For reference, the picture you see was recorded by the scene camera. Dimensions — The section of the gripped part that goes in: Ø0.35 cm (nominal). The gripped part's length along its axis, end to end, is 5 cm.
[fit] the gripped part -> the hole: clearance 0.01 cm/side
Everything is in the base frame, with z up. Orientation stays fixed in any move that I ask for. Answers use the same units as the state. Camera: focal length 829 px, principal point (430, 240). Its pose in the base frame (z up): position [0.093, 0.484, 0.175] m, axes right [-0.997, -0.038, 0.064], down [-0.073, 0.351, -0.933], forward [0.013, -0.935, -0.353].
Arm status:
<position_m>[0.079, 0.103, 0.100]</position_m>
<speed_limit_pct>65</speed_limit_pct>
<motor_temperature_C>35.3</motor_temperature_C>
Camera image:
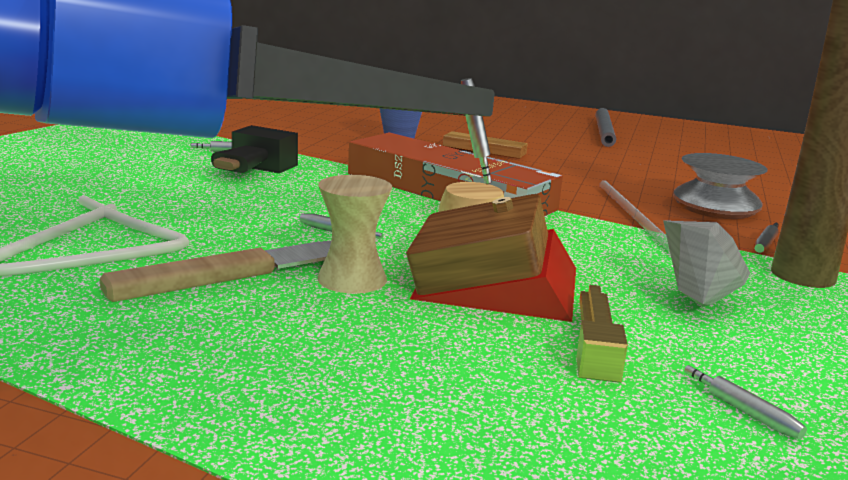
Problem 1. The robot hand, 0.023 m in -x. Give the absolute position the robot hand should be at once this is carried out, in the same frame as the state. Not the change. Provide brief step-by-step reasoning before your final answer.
Now at [0.079, 0.103, 0.100]
Move by [-0.023, 0.000, 0.000]
x: 0.079 - 0.023 = 0.056
y: 0.103 + 0.000 = 0.103
z: 0.100 + 0.000 = 0.100
So: [0.056, 0.103, 0.100]
